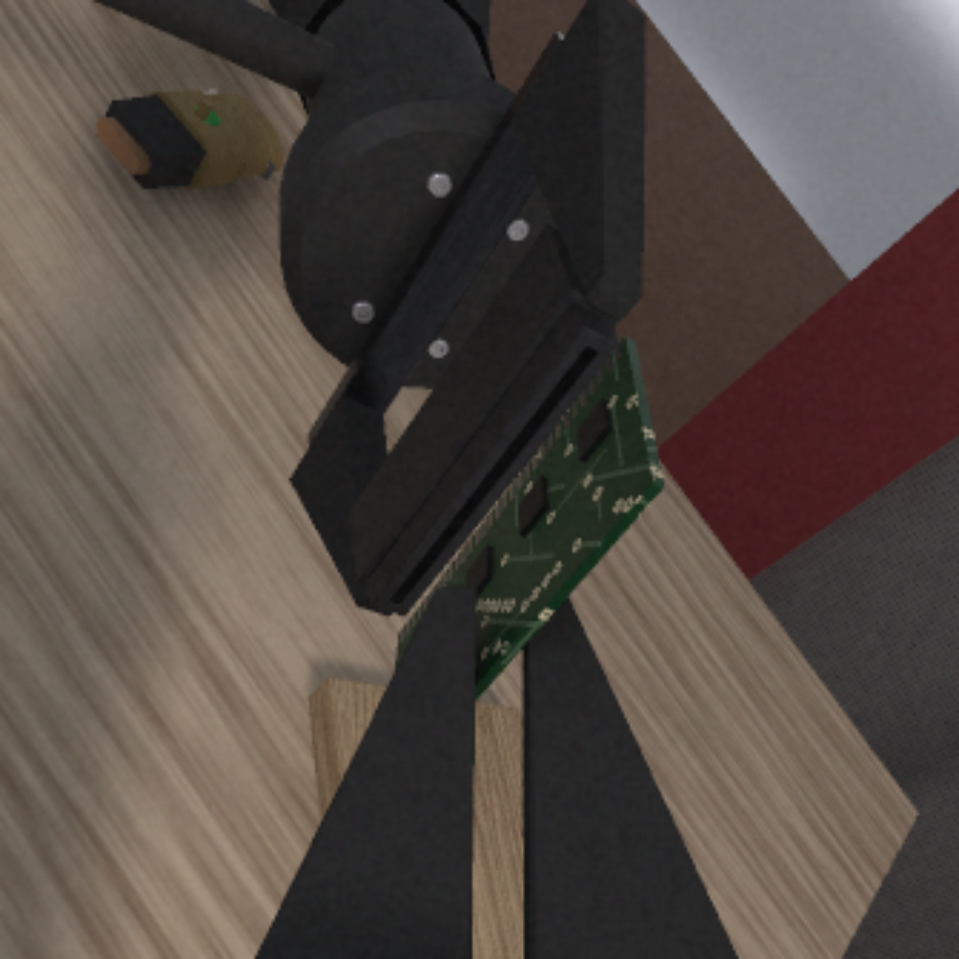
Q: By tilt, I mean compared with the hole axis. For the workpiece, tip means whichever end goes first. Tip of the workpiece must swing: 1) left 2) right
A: 1
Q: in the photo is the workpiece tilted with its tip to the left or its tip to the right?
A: right
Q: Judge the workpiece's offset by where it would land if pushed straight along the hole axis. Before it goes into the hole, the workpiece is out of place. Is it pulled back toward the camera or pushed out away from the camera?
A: Pulled back
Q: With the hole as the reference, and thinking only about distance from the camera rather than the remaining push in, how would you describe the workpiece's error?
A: Closer to the camera than the target
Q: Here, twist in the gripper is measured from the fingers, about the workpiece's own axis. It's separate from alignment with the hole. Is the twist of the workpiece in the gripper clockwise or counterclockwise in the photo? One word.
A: clockwise
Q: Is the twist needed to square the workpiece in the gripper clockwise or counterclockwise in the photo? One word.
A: counterclockwise
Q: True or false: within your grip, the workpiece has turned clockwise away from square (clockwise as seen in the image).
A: True
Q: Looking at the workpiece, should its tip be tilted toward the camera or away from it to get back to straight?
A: toward
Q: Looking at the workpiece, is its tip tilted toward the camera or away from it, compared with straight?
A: away
